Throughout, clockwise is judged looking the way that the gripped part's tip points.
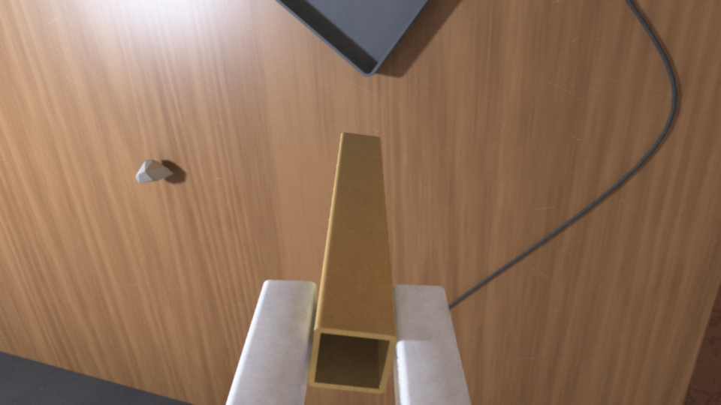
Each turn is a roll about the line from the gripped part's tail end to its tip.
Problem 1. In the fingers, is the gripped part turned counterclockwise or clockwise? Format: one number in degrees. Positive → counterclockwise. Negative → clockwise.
-6
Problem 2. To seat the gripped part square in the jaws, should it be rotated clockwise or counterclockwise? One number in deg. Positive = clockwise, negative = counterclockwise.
-6
